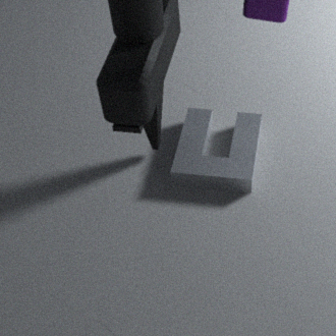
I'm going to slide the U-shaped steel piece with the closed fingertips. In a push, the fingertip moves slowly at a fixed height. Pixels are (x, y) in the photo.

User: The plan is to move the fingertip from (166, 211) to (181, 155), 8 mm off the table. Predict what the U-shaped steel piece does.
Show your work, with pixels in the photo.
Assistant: In the photo, it goes mostly up.
The center of mass is at (217, 151).
The push's line passes left of the center of mass.
Pushing up, left of the center of mass, turns it clockwise.
Answer: It slides, and turns clockwise by about 25° (seen from above).
